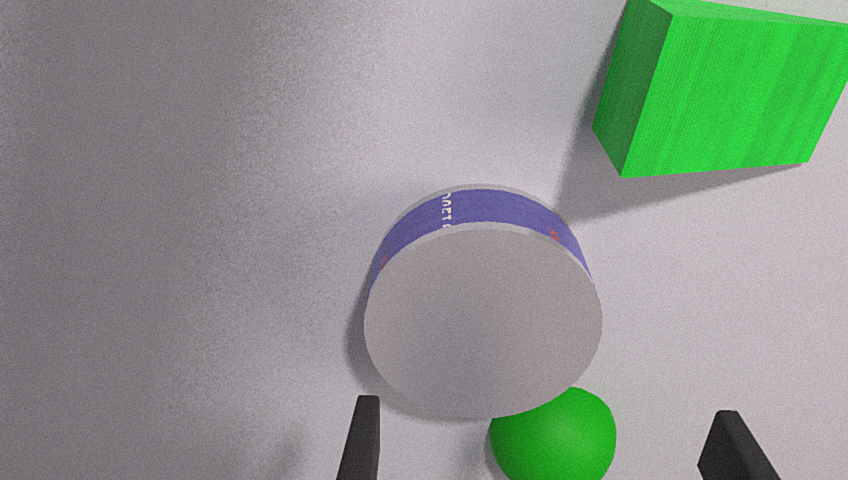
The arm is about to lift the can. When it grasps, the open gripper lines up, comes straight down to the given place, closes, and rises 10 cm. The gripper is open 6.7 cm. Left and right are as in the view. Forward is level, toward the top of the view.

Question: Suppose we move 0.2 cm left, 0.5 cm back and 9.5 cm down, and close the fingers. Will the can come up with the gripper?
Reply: No.
